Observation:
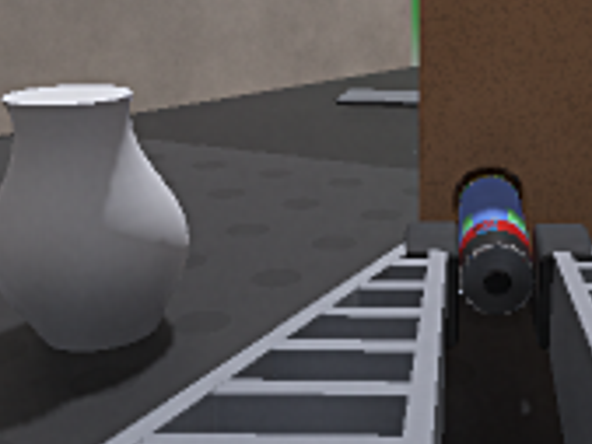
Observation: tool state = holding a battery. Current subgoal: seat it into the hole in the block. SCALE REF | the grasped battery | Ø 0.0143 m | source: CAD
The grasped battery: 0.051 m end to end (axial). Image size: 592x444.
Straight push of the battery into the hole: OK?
Yes. It's lined up and straight, so push it straight in.
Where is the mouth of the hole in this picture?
(489,201)
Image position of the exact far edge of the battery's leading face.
(492,231)
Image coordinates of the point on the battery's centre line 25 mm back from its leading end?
(493,237)
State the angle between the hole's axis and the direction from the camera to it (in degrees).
17°
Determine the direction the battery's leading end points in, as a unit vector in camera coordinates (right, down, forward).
[0.01, -0.34, 0.94]
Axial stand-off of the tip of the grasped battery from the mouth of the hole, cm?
Unclear at this size: probably 0.00 to 1.20 cm. A closer look would help.
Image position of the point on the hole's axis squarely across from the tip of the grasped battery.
(489,203)
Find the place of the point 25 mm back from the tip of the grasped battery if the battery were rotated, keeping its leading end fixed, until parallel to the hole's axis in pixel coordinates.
(493,237)
